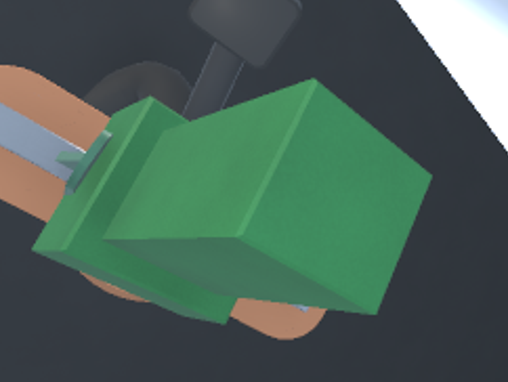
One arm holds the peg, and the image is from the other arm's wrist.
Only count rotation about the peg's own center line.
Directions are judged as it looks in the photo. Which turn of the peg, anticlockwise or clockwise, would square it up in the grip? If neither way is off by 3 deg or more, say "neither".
Clockwise
